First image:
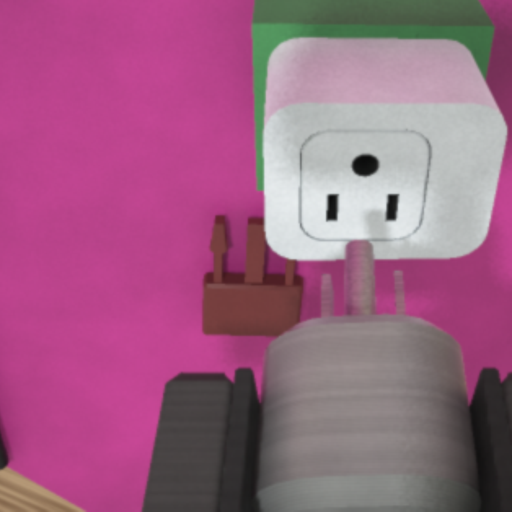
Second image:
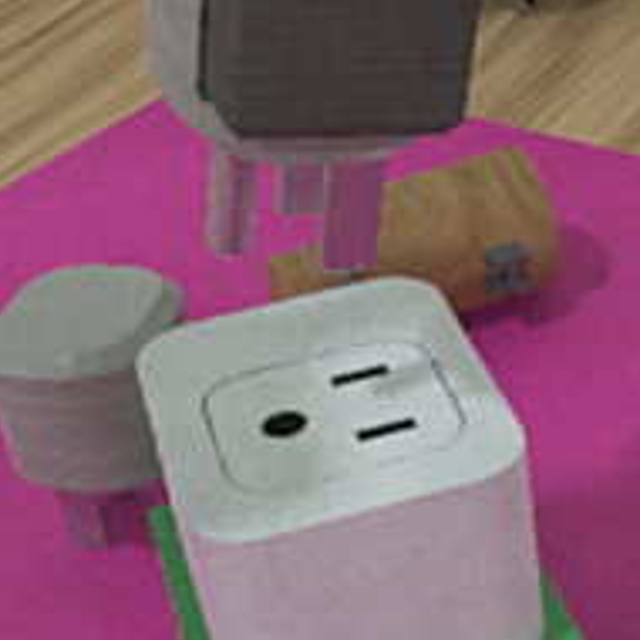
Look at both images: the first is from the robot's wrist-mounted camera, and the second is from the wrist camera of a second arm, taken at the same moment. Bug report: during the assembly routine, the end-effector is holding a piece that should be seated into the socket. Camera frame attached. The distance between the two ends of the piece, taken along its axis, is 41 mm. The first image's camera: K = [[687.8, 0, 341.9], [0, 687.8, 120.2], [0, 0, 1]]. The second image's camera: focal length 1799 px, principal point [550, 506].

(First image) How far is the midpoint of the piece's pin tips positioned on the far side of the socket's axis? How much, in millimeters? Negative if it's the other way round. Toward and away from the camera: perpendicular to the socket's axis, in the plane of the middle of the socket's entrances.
-3

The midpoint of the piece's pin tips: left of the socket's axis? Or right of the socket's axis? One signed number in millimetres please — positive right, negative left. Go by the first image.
-2

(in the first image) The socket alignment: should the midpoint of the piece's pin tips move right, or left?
Right

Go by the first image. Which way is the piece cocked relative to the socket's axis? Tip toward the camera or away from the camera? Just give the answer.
Toward

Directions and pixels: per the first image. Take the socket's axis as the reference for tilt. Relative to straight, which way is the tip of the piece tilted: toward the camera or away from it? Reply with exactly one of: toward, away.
toward

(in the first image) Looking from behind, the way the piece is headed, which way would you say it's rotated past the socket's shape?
Counterclockwise.

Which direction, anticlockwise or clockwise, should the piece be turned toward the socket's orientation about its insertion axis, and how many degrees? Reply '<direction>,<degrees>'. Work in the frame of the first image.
clockwise,7

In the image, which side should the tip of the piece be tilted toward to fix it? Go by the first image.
Left

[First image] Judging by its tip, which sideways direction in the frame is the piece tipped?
Right

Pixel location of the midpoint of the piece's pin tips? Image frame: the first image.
[361, 264]

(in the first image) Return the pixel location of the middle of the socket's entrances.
[363, 188]

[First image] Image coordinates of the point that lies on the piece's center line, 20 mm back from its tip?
[363, 375]

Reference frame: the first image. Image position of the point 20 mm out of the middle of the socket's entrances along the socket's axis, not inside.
[373, 255]

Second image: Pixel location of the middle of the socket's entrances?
[331, 412]

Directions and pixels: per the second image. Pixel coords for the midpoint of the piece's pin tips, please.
[280, 244]

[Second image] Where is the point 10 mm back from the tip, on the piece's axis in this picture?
[286, 162]

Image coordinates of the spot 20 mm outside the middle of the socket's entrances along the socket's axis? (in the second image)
[305, 268]

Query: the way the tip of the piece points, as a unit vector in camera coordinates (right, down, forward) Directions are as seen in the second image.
[-0.16, 0.80, 0.58]

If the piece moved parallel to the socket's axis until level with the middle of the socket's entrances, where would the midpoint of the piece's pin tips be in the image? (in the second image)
[316, 430]

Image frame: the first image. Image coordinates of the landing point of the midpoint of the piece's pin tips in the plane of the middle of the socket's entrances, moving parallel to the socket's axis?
[350, 178]
